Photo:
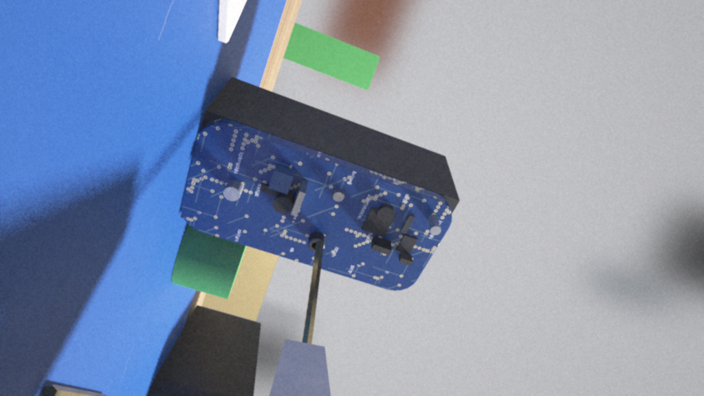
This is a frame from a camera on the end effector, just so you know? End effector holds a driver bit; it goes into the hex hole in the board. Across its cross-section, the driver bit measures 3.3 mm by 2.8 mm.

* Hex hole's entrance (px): (316, 245)
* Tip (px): (320, 243)
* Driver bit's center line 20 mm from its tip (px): (315, 277)
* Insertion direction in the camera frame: [0.02, -0.52, 0.85]
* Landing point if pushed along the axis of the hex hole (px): (320, 241)

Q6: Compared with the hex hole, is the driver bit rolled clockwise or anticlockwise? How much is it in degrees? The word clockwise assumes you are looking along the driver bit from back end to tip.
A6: Can't tell exactly from this view: probably between 3.0° clockwise and 33.0° anticlockwise. A closer look or another angle would help.

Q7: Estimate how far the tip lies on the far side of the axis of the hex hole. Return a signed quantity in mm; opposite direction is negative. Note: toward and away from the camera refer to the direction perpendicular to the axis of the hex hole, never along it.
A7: -2.4

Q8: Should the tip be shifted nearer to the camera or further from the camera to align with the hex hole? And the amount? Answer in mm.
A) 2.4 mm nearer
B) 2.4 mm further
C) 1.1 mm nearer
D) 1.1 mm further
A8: B

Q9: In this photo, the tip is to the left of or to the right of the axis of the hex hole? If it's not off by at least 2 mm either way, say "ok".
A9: ok
